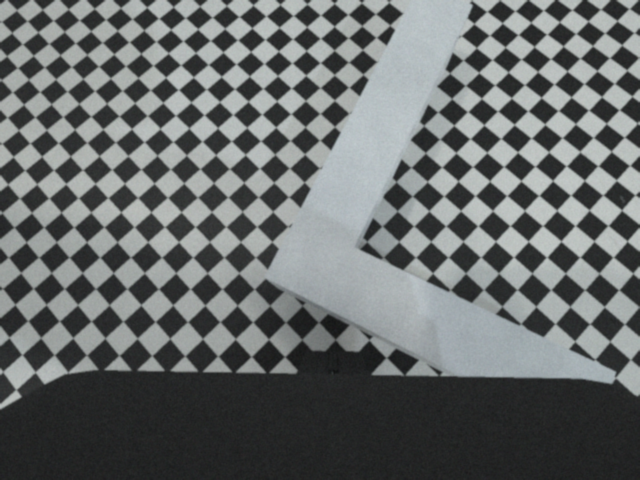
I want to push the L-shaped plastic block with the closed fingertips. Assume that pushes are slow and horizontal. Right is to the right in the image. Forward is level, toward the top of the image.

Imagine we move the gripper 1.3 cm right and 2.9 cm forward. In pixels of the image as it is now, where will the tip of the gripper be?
[366, 287]

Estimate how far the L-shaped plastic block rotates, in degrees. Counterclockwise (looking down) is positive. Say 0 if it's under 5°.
0

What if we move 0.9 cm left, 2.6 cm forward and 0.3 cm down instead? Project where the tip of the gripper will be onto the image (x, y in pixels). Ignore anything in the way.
[309, 296]
